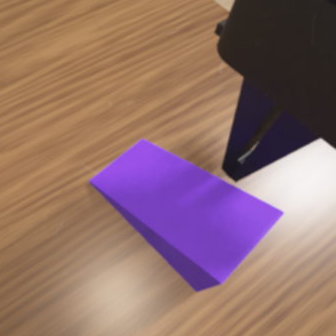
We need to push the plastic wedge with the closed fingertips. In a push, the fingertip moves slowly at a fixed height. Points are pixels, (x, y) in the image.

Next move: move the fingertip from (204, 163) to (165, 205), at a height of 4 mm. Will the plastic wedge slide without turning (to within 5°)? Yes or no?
No
